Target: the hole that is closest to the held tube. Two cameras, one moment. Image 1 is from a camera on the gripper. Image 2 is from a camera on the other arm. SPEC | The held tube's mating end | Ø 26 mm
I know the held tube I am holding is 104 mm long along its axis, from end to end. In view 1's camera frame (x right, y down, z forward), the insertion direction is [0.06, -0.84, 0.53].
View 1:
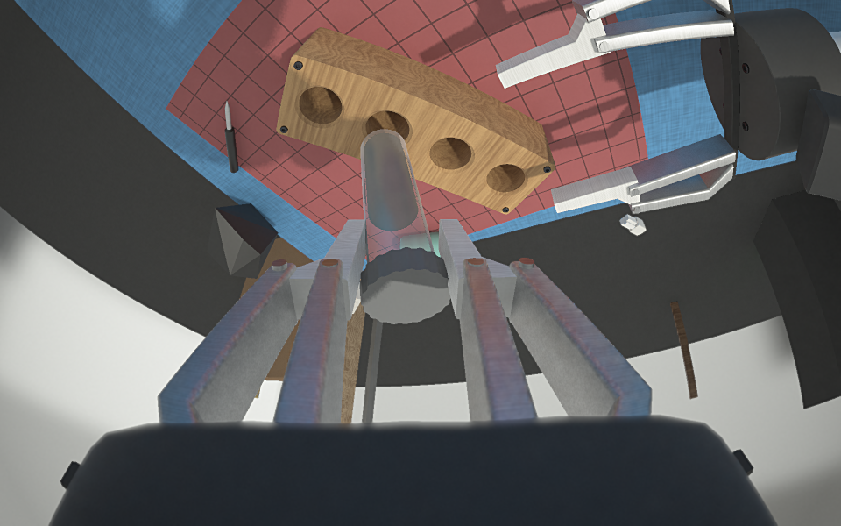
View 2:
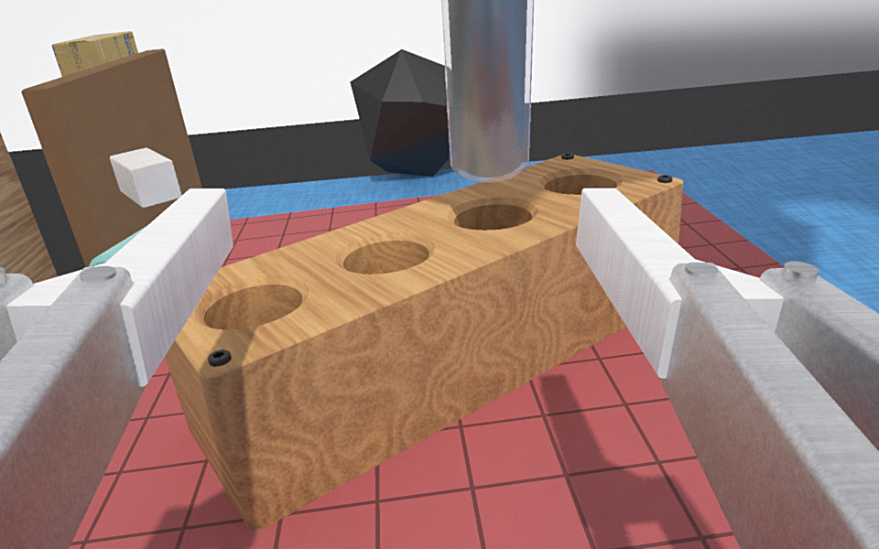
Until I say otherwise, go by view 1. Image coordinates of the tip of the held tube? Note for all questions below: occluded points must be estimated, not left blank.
[383, 148]
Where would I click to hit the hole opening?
[387, 131]
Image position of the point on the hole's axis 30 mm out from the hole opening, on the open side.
[380, 162]
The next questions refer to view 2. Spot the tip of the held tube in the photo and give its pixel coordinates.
[489, 163]
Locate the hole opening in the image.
[492, 212]
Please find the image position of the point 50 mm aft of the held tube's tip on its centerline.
[487, 9]
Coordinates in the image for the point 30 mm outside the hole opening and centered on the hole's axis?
[487, 126]
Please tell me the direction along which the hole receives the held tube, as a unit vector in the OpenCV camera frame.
[0.09, 0.89, 0.44]
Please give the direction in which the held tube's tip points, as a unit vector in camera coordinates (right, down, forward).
[0.06, 0.75, 0.66]
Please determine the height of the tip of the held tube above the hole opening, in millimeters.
17.8 mm
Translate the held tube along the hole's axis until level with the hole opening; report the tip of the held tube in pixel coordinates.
[492, 213]
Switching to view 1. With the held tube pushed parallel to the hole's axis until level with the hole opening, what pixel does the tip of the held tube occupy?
[387, 130]
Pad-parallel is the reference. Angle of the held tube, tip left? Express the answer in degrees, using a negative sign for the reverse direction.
7
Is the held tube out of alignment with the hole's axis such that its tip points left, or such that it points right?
Left
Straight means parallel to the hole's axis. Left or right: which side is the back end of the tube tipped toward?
Right
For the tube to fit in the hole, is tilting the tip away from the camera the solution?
No
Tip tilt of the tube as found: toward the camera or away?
As found, the tip is tilted 12° away from the camera.
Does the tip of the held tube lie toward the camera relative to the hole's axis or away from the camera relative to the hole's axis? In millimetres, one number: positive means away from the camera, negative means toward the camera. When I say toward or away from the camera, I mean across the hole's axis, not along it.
-0.1
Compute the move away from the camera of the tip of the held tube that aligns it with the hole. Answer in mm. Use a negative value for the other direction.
0.1
